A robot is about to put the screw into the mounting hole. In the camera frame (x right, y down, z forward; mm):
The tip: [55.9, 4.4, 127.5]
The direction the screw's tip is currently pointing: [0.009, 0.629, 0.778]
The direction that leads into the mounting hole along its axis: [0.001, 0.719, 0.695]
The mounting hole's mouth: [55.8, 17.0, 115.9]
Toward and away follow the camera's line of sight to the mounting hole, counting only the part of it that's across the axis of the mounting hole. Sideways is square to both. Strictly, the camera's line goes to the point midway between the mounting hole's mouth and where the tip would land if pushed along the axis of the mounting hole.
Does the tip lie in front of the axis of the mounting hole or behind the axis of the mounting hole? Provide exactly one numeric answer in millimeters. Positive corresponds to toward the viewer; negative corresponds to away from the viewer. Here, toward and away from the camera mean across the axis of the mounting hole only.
-14.2
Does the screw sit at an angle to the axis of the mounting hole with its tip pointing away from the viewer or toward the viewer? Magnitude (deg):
6 degrees away
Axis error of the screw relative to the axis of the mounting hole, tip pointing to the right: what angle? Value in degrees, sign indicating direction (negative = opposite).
-4
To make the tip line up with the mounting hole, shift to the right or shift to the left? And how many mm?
9.7 mm right
